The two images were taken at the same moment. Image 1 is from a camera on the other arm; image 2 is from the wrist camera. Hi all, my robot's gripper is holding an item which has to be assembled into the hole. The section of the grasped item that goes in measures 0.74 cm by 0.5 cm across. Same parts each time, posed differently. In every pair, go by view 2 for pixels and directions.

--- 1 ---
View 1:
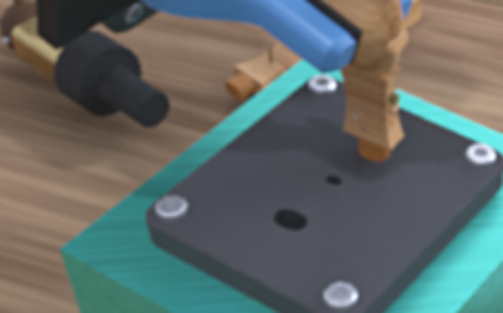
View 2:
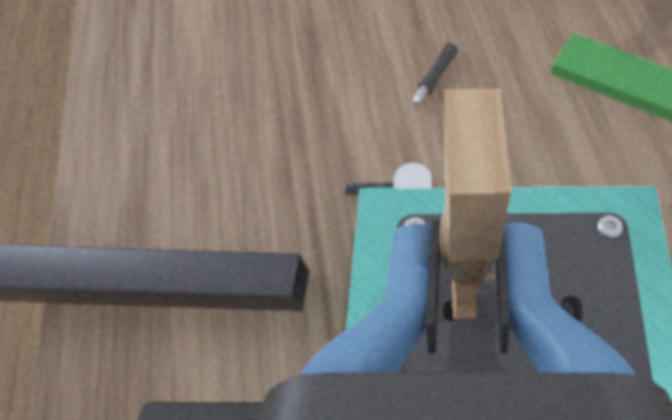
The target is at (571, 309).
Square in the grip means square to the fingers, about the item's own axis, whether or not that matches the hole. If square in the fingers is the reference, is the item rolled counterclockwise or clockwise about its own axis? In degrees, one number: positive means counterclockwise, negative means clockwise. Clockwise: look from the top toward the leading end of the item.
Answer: 3
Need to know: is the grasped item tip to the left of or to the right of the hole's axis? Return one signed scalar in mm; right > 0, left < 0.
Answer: -27.3
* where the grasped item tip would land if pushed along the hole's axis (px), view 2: (462, 301)
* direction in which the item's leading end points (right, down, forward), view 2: [-0.04, 0.47, 0.88]

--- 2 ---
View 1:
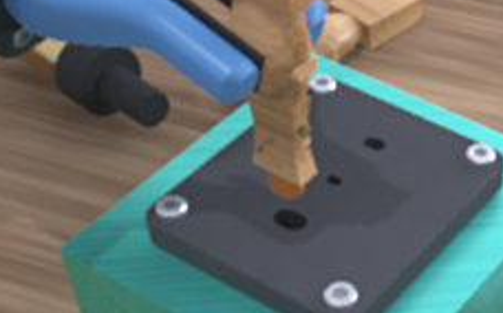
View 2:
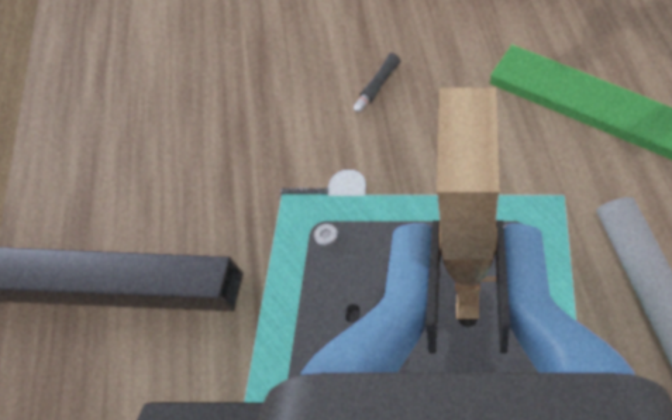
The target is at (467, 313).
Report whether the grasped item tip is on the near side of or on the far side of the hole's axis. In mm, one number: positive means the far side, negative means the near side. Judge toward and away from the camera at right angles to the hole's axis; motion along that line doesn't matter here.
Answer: 0.0
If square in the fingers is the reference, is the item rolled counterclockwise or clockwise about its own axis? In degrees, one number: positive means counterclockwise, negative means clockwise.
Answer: 0
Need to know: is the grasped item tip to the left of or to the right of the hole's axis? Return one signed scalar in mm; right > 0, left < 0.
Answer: 0.0
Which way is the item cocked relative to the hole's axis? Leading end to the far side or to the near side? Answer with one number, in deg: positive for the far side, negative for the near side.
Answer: 0
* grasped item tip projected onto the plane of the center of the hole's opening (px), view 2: (467, 313)
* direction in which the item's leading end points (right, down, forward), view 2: [0.00, 0.48, 0.88]

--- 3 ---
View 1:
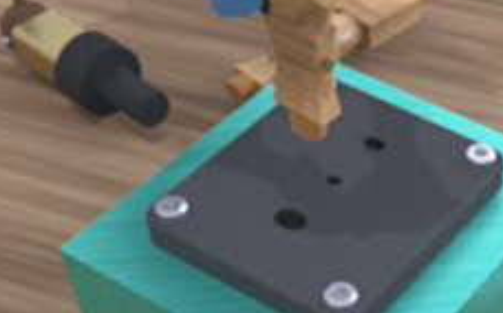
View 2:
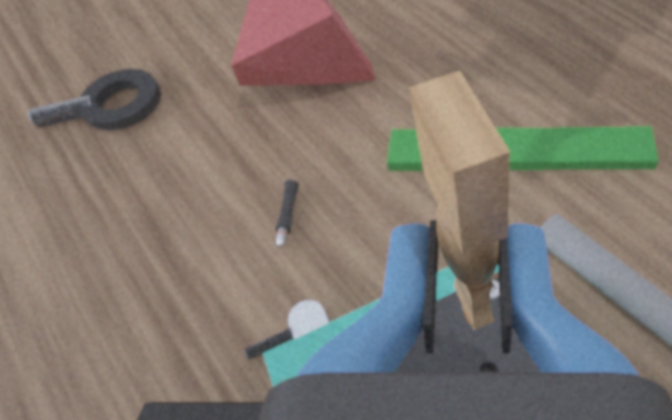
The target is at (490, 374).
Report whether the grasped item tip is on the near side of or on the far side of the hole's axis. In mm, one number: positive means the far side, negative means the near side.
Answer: 6.5
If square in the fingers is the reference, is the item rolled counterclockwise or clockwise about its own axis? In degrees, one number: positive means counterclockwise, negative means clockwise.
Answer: 23
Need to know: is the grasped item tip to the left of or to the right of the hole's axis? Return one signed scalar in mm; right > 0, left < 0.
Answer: -3.0
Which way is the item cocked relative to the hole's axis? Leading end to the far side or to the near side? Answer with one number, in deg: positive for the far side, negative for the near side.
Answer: 0
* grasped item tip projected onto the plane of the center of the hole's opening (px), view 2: (478, 352)
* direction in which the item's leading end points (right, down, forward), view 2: [0.05, 0.56, 0.83]

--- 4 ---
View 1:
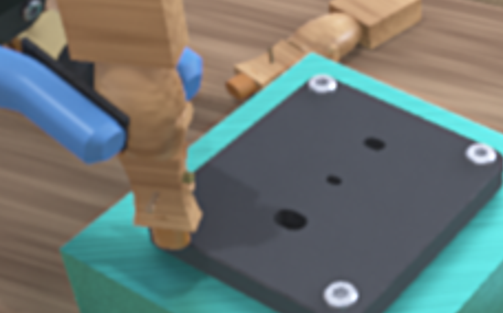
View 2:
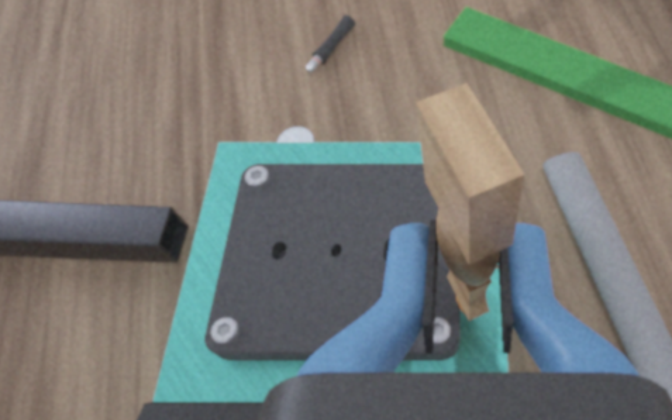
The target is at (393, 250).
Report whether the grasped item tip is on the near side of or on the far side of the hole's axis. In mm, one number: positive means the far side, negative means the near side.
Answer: -18.3
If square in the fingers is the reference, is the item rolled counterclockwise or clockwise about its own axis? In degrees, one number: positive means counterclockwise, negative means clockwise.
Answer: 26
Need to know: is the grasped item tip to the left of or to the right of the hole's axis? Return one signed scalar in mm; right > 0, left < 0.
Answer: 17.1
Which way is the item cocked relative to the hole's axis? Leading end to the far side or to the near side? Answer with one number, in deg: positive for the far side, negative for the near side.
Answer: 0
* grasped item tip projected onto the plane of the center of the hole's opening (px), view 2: (467, 303)
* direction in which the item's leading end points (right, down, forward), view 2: [0.00, 0.48, 0.88]
